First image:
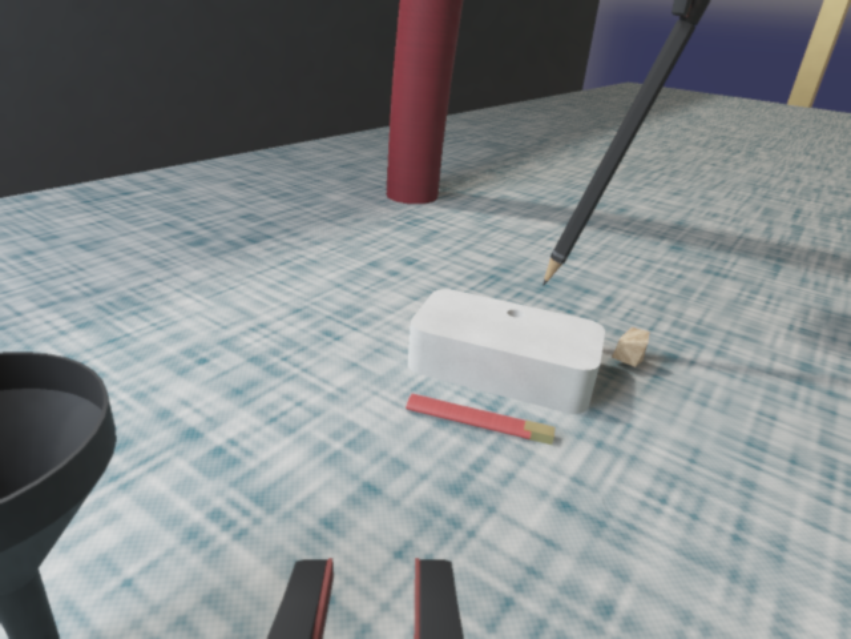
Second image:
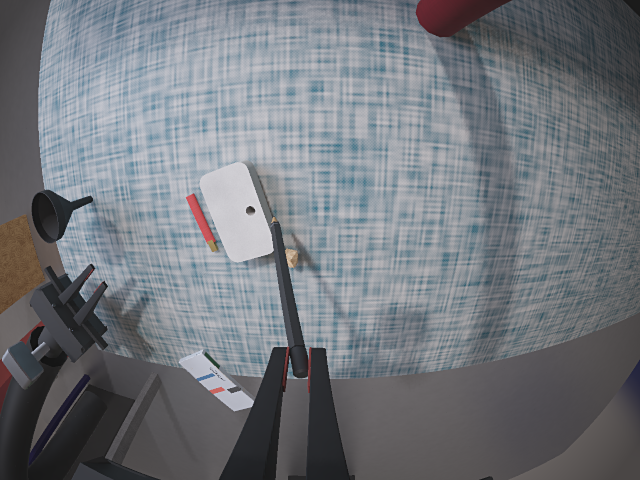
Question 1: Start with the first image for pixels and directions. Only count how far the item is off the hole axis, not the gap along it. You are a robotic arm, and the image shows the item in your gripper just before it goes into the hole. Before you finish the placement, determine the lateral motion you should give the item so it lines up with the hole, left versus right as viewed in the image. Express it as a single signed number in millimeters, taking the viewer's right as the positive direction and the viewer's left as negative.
-10.7 mm

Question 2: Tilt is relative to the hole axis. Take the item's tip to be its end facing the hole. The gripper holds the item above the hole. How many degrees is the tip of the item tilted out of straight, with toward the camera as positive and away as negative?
+6.6°

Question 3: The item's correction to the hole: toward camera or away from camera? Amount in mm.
Toward camera, 19.0 mm.

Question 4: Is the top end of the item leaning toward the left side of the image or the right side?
Right side
